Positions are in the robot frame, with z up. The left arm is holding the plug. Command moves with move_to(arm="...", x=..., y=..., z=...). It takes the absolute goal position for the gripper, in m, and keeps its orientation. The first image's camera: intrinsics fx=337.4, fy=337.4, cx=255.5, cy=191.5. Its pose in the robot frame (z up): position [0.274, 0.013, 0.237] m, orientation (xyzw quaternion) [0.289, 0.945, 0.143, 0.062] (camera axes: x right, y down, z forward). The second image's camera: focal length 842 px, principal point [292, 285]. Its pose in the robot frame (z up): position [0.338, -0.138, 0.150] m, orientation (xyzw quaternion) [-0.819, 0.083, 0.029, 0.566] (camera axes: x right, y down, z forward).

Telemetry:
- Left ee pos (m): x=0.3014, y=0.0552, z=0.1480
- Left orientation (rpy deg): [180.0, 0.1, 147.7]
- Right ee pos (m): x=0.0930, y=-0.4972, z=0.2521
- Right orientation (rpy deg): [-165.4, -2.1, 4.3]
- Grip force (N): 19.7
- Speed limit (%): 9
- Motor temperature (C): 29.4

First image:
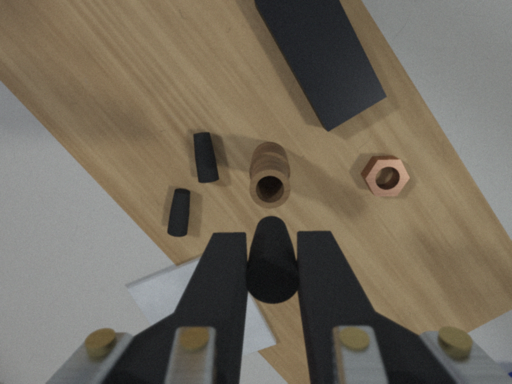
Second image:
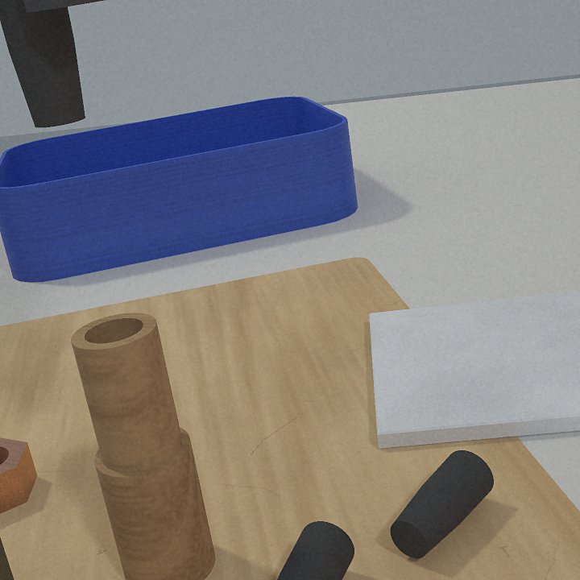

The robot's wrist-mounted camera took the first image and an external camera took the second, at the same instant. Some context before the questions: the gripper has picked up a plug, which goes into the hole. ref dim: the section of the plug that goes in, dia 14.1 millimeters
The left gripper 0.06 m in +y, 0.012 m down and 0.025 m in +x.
move_to(arm="left", x=0.3264, y=0.1152, z=0.1360)
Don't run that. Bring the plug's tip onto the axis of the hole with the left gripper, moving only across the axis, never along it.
move_to(arm="left", x=0.3021, y=0.0557, z=0.1480)
